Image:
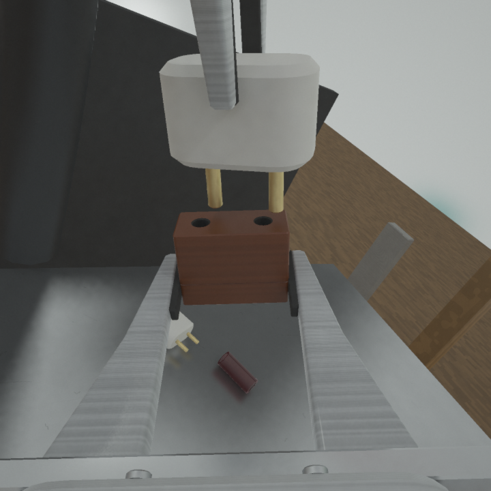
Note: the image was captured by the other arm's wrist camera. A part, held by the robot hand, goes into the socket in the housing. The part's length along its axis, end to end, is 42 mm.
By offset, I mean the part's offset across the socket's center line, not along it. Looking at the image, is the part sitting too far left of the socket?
No
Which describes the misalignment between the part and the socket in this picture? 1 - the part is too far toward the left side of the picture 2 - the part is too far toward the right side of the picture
2
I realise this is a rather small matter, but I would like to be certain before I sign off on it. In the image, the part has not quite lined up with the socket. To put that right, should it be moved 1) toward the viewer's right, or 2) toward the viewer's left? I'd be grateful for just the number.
2
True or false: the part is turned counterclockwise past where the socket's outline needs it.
False
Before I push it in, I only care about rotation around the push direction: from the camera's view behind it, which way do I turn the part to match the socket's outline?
Counterclockwise
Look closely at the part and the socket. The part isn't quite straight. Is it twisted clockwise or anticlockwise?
clockwise
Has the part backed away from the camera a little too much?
Yes
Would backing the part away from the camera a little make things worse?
Yes
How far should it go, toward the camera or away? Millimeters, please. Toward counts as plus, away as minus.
+2.8 mm
